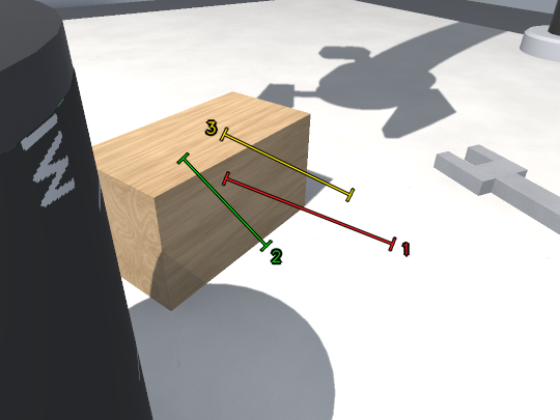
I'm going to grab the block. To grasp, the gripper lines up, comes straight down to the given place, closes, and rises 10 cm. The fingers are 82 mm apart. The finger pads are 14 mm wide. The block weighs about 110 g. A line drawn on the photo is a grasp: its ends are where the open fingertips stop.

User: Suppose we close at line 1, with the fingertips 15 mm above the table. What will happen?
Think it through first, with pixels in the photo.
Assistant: Open fingertips: (225, 178) and (392, 244)
Way in: a finger hits the block at (204, 115).
Answer: A finger hits the block on the way in.
